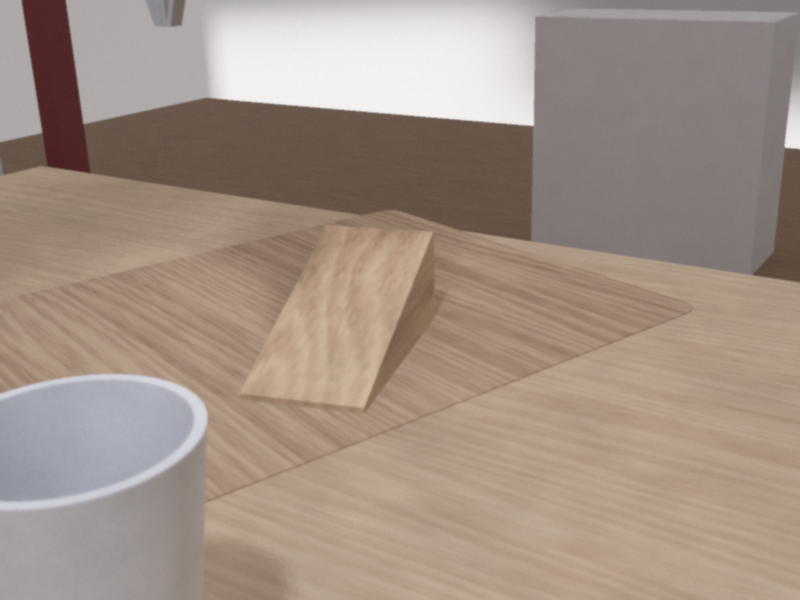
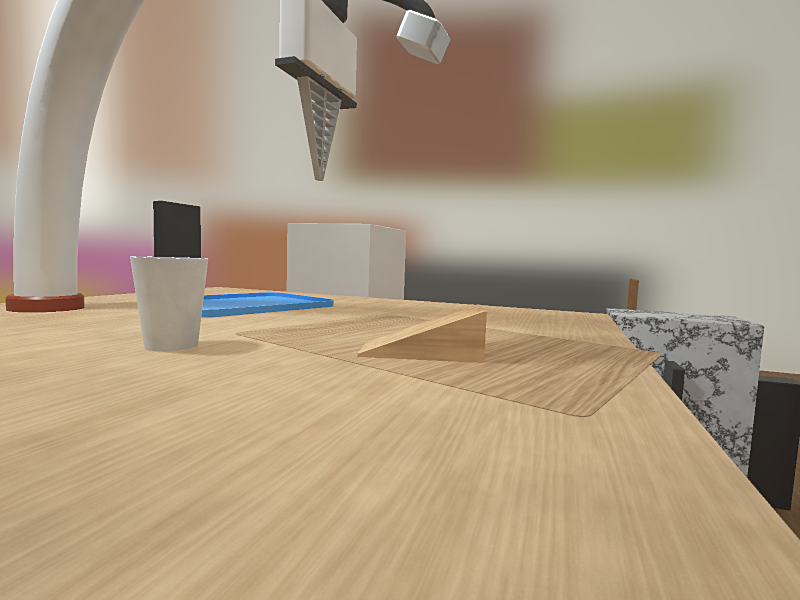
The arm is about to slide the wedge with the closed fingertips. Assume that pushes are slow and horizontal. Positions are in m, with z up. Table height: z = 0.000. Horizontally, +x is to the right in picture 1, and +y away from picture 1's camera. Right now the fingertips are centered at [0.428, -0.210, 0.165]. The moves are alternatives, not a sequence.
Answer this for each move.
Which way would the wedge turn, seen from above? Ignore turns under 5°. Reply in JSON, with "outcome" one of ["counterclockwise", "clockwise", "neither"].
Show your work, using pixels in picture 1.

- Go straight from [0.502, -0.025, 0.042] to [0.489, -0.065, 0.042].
Center of mass: [356, 311]
Path: [399, 219] to [375, 241]
The line of the push goes through the center of mass.
That leaves almost no lever to turn it.
Answer: {"outcome": "neither"}

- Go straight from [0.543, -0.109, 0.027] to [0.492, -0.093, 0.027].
Center of mass: [356, 311]
Path: [485, 296] to [380, 288]
Looking along the push, its line passes 0.006 m right of the center of mass.
Pushing on the right turns it counterclockwise.
Answer: {"outcome": "counterclockwise"}

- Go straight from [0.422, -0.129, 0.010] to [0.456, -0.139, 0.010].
Center of mass: [356, 311]
Path: [230, 352] to [301, 359]
Looking along the push, its line passes 0.048 m right of the center of mass.
Pushing on the right turns it counterclockwise.
Answer: {"outcome": "counterclockwise"}
